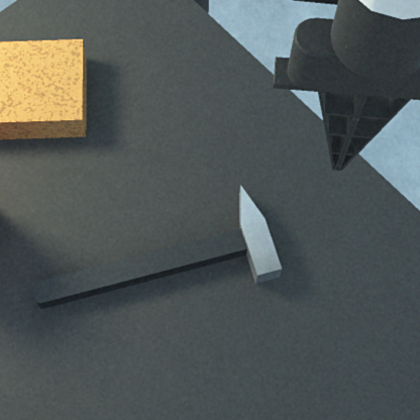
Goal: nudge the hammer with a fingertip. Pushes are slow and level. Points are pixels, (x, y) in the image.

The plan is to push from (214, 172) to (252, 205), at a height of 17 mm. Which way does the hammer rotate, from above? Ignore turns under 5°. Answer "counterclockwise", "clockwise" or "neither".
clockwise
